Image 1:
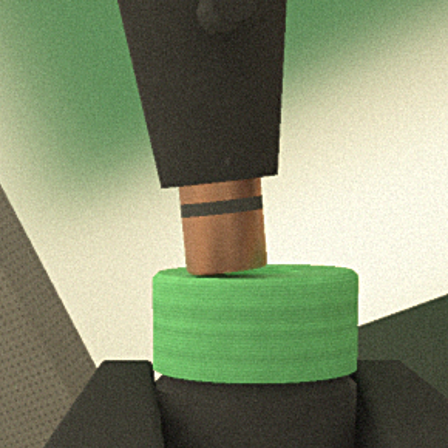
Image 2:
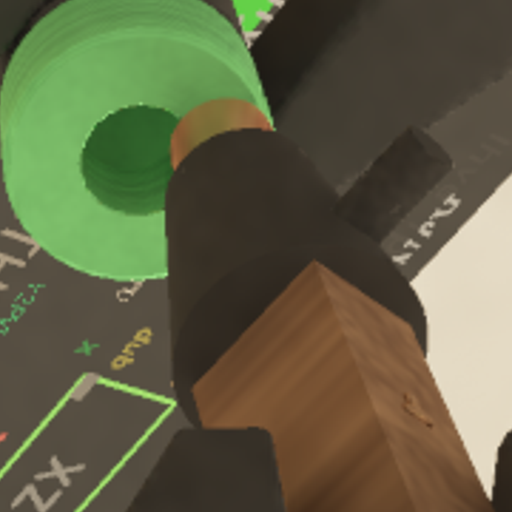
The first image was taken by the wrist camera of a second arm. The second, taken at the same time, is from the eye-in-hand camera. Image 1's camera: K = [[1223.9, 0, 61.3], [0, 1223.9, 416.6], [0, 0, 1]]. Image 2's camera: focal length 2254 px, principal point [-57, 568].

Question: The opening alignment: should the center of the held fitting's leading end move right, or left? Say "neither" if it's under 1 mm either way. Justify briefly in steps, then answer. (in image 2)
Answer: Tip at [220, 143], opening at [139, 161]
Gap along the axis ≈ 0.4 mm
Pushed straight in, it lands at [219, 140]
Its miss has a component of 83.1 px right
Scale that way ≈ 19.22 px/mm
Offset = 83.1 / 19.22 = 4.3 mm
Answer: left
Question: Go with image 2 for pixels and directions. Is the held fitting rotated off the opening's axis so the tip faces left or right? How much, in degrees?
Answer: 3 deg left
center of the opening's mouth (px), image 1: [254, 270]
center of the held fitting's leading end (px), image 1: [227, 269]
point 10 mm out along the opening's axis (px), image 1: [255, 125]
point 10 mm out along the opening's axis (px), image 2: [156, 246]
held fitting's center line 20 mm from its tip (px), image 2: [297, 350]
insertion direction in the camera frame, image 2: [-0.01, -0.57, 0.82]
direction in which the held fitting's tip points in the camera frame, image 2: [-0.08, -0.62, 0.78]
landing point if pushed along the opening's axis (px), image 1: [227, 275]
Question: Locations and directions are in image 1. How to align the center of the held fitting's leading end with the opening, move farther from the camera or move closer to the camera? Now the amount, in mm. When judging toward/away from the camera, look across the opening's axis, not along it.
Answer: 3.9 mm farther
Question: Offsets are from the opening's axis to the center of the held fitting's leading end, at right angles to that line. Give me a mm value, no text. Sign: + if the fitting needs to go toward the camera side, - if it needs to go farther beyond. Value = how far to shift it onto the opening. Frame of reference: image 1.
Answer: -3.9
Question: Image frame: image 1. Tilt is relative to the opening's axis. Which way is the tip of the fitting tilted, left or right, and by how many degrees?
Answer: Right, 5 degrees
